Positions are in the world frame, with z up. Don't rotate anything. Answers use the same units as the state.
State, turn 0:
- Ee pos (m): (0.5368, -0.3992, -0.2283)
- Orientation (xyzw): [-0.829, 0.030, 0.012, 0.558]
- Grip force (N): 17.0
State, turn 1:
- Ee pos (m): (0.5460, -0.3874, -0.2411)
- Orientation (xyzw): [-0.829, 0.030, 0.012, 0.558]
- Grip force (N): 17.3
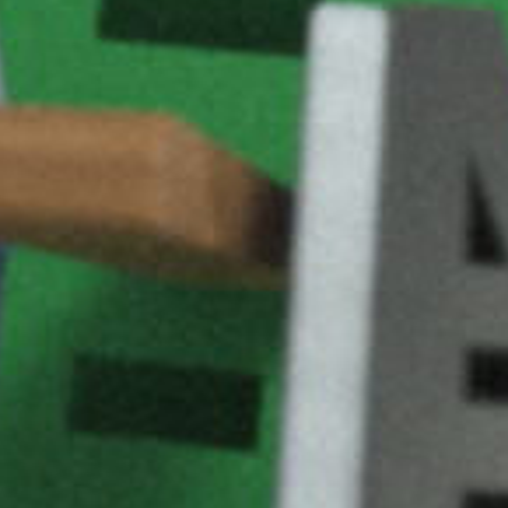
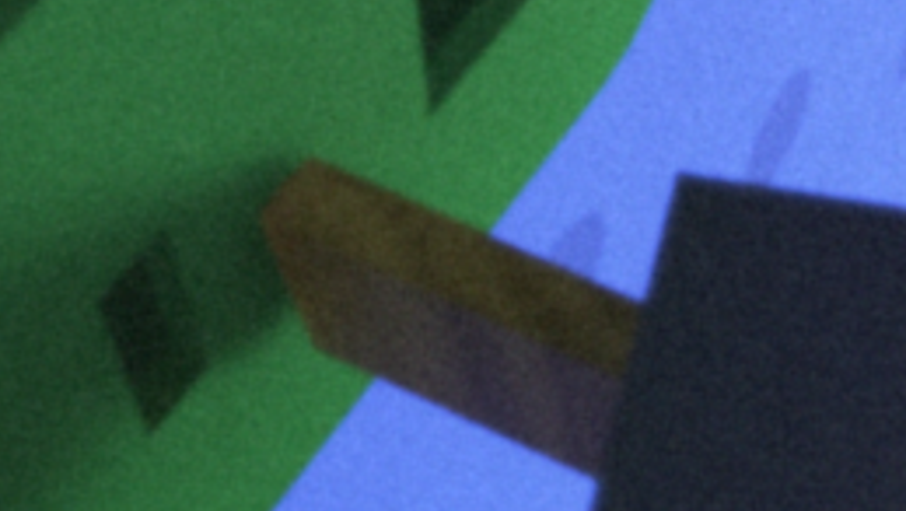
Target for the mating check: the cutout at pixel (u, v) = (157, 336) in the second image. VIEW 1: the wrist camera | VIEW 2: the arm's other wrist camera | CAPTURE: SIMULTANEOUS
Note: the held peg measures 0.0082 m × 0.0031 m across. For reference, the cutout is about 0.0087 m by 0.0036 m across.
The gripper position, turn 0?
(0.5368, -0.3992, -0.2283)
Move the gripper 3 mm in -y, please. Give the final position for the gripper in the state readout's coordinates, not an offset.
(0.5460, -0.3904, -0.2411)
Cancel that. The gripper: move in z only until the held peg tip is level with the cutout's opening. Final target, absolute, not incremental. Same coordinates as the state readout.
(0.5460, -0.3874, -0.2417)
